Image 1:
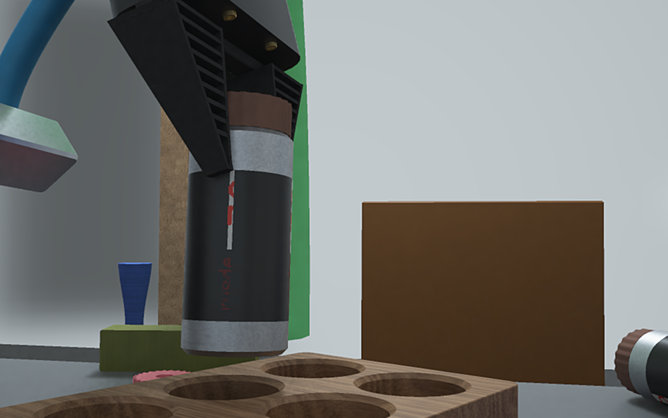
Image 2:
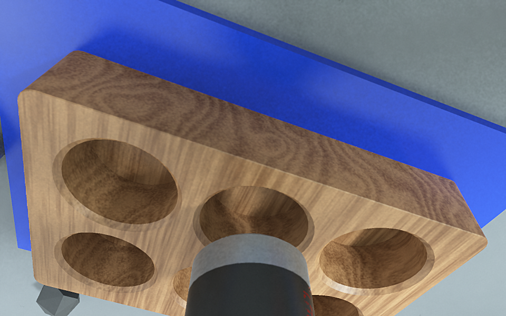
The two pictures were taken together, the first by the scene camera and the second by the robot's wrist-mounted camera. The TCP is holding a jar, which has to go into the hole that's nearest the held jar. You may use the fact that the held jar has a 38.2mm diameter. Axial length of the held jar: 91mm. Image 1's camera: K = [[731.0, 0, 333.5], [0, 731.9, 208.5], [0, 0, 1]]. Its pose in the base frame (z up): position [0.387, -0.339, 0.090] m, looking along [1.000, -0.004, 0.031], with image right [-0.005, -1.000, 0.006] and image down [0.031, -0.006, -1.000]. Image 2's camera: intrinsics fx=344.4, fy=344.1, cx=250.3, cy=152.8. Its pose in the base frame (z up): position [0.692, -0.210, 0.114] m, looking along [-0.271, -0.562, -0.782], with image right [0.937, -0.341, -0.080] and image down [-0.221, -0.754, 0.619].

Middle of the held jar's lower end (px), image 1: [234, 353]
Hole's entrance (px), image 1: [224, 386]
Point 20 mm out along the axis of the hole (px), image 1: [225, 330]
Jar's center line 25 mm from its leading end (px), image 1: [237, 283]
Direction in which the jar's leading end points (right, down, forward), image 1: [-0.02, 0.99, -0.11]
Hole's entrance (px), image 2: [252, 229]
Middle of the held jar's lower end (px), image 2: [249, 266]
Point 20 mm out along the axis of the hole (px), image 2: [248, 280]
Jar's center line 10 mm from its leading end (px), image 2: [249, 293]
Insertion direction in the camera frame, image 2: [0.08, -0.62, 0.78]
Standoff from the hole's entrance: 12.2 mm
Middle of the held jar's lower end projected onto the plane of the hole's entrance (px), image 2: [252, 236]
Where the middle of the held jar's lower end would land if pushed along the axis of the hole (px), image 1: [234, 387]
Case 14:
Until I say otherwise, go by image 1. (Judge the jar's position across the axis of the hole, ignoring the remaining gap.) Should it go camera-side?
No.
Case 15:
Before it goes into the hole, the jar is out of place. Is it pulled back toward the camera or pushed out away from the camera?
Pulled back
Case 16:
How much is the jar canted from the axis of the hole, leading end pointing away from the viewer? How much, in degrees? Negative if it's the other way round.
-5
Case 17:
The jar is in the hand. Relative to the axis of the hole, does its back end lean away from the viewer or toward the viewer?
Away
